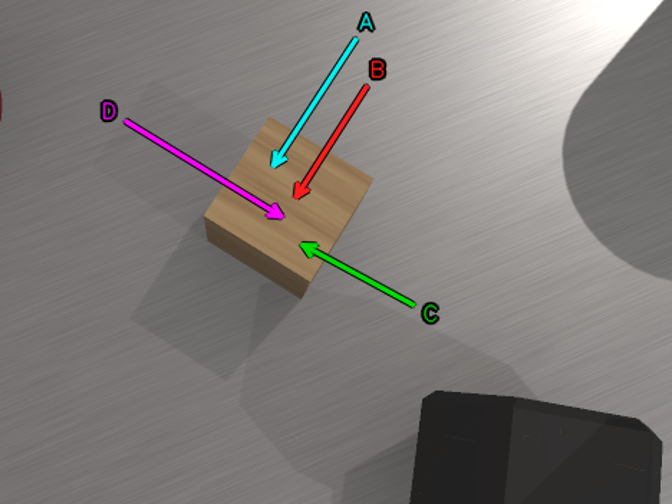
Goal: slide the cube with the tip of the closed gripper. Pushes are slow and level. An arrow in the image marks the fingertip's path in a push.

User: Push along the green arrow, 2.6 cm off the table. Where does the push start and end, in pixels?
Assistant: From (413, 304) to (303, 245)

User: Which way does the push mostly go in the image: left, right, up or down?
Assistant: left

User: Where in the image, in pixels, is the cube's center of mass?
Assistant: (285, 211)

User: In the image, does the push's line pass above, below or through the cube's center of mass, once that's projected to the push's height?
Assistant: Below it

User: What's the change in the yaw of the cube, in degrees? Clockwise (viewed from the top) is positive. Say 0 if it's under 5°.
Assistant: 16
